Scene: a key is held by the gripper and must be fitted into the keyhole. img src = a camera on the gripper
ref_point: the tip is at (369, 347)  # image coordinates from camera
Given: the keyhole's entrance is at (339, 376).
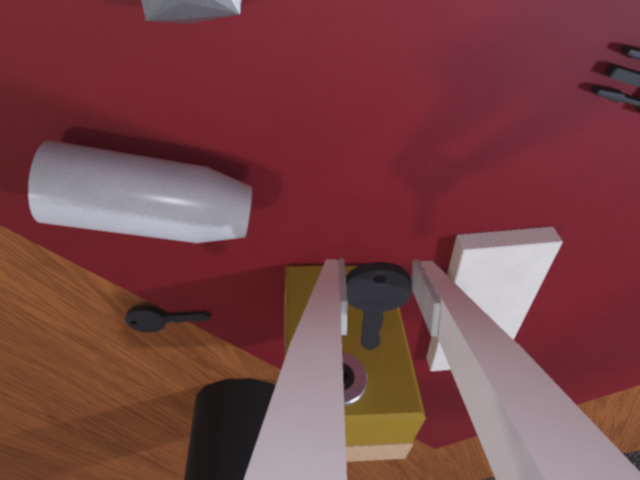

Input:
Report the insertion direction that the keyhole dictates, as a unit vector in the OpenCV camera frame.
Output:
[-0.06, 0.70, 0.71]
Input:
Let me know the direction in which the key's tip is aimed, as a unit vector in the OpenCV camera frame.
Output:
[0.01, 0.70, 0.72]
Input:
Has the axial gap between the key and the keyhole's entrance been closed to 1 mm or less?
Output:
No
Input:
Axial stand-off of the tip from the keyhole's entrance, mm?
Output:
20.7 mm
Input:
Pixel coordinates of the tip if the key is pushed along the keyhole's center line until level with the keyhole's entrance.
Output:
(362, 372)
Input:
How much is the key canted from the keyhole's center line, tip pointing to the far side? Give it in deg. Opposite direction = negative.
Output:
1
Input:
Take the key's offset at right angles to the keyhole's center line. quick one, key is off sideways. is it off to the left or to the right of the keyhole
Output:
to the right
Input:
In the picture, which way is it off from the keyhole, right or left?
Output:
right
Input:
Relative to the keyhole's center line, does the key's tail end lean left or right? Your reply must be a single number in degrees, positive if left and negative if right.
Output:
4
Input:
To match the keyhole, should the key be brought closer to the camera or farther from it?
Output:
Closer
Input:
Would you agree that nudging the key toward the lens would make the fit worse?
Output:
No
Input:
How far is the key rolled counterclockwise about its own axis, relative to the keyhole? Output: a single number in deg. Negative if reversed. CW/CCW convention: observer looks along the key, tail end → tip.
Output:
-5
